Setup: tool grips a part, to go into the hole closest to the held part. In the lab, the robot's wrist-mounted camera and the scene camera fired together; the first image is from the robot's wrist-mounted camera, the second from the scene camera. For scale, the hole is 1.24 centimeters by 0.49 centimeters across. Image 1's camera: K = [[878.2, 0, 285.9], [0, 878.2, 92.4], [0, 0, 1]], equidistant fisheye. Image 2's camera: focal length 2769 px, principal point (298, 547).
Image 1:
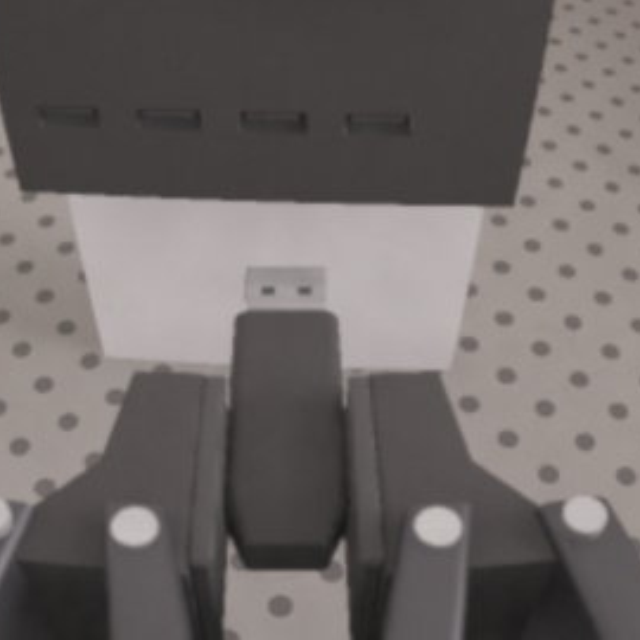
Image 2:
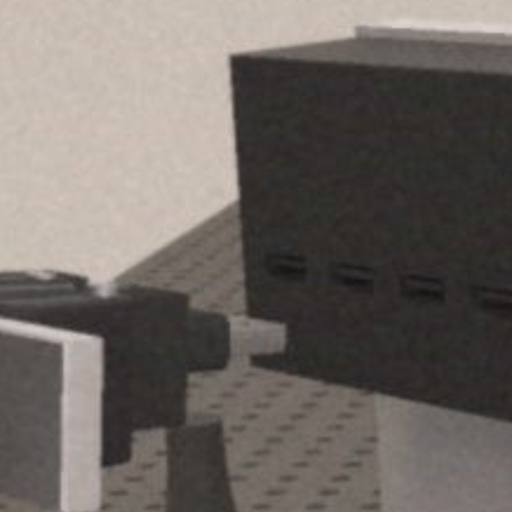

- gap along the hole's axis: 36.8 mm
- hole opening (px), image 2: (420, 290)
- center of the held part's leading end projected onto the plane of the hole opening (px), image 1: (295, 127)
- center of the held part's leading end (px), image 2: (262, 334)
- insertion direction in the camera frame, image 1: [0.05, -0.58, 0.81]
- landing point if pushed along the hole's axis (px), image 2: (436, 298)
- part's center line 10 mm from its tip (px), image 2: (214, 337)
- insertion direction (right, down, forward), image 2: [0.80, -0.21, 0.57]
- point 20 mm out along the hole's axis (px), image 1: (265, 197)
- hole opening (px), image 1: (272, 122)
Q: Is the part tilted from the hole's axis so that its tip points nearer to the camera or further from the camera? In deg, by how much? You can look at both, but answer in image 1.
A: further, 7.1 deg
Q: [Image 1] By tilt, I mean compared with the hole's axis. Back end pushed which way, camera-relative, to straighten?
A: Away from the camera.
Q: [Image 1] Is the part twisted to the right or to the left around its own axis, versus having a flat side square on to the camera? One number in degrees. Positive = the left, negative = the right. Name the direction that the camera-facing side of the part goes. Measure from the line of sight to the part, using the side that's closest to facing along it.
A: 0.0
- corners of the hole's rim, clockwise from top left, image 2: (396, 272), (443, 280), (444, 308), (398, 300)
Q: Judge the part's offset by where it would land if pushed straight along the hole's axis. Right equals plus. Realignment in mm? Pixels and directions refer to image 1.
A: -4.2 mm
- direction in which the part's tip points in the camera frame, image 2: [0.77, -0.10, 0.63]
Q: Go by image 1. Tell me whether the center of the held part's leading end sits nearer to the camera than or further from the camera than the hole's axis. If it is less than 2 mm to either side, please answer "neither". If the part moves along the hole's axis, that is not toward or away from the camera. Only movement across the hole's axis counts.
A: neither
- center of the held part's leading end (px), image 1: (286, 276)
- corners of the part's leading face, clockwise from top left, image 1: (246, 265), (326, 265), (325, 287), (246, 287)
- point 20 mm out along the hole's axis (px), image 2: (328, 309)
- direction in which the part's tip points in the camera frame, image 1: [0.00, -0.48, 0.88]
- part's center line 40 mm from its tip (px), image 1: (286, 494)
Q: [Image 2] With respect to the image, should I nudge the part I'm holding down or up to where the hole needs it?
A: up
